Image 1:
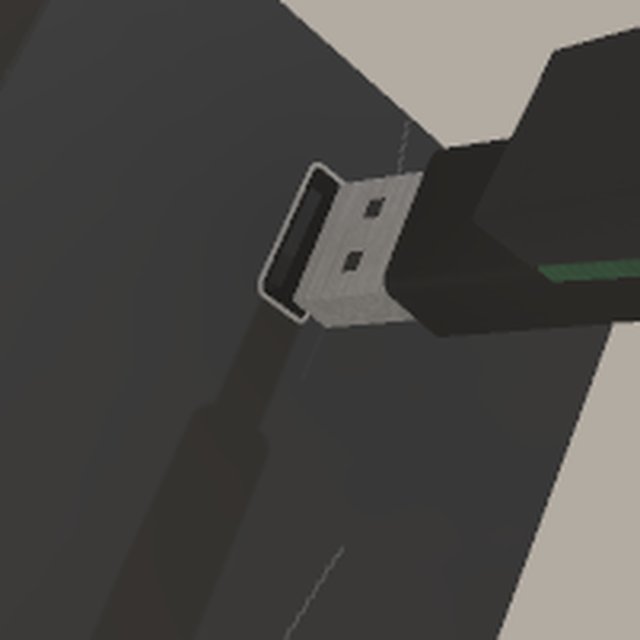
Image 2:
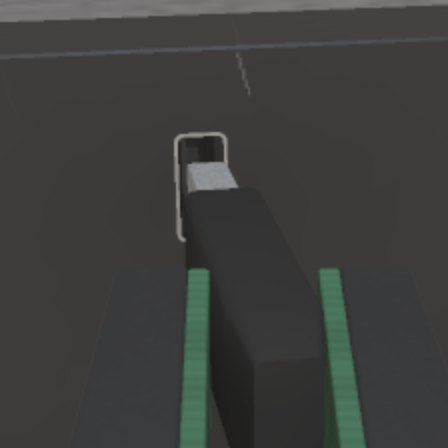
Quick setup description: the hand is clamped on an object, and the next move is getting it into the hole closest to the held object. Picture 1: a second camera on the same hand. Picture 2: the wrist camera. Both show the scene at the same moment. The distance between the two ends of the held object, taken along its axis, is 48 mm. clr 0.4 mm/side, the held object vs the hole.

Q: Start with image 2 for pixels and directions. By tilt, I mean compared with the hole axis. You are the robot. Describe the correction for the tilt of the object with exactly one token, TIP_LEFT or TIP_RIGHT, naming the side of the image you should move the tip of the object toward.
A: TIP_RIGHT

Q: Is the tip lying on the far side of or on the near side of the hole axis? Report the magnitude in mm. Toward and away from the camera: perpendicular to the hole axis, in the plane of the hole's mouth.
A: Far side, 1 mm

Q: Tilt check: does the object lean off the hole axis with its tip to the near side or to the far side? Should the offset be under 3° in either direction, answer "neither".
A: neither
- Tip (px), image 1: (332, 255)
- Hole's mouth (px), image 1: (309, 242)
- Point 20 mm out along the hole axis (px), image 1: (470, 224)
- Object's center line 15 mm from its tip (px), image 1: (463, 240)
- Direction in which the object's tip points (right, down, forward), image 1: [-0.80, 0.04, 0.60]
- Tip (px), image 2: (207, 211)
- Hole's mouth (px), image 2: (201, 188)
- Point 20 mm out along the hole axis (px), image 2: (218, 260)
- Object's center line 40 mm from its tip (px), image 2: (271, 369)
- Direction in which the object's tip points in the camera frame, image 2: [-0.17, -0.42, 0.89]
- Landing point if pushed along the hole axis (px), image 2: (204, 199)
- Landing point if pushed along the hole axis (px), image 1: (305, 258)

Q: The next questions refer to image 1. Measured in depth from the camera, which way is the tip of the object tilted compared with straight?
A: Toward the camera

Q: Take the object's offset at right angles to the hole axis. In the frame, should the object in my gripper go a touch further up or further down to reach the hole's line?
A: up
